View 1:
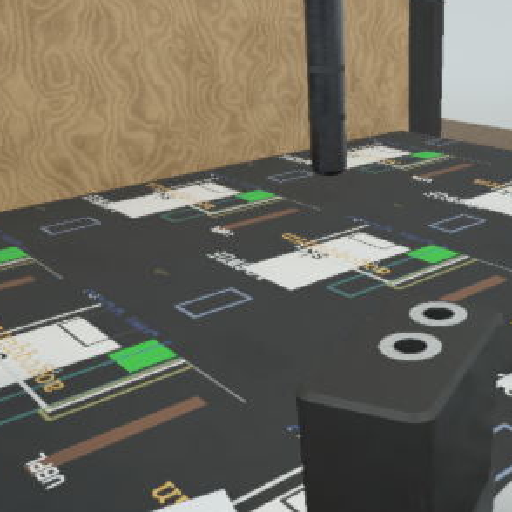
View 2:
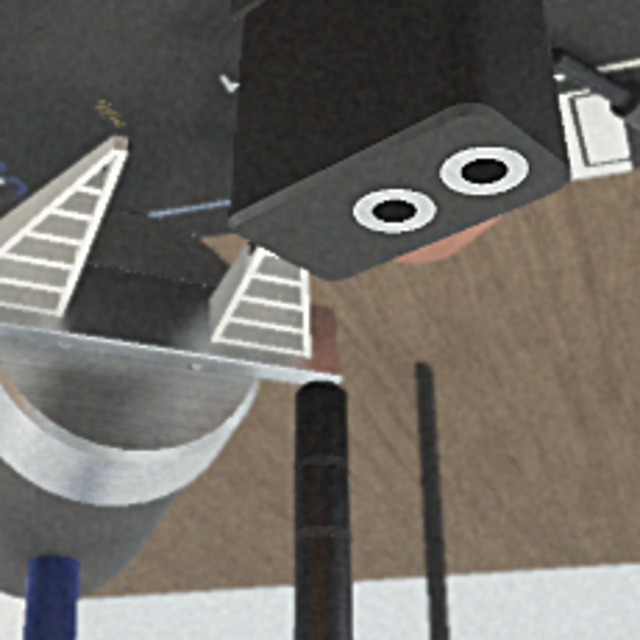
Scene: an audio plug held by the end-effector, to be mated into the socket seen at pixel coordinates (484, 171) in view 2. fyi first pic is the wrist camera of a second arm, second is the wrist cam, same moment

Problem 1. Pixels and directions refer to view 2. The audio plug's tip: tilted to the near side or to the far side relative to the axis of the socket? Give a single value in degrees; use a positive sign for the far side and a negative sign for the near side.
-1
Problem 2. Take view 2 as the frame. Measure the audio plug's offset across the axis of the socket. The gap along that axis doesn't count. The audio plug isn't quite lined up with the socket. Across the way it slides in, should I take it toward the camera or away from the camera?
away
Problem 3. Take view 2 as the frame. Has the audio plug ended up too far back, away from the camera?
No
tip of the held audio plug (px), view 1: [328, 172]
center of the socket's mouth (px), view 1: [438, 313]
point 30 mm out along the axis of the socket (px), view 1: [442, 166]
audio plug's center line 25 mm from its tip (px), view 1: [323, 12]
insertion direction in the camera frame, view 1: [0.02, 0.86, 0.51]
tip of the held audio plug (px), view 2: [321, 387]
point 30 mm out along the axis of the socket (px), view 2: [507, 380]
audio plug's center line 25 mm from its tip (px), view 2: [323, 620]
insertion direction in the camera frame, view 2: [0.02, -0.77, 0.64]
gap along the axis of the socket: 31 mm
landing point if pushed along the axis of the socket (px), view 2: [322, 167]
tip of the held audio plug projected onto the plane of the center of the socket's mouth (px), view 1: [336, 333]
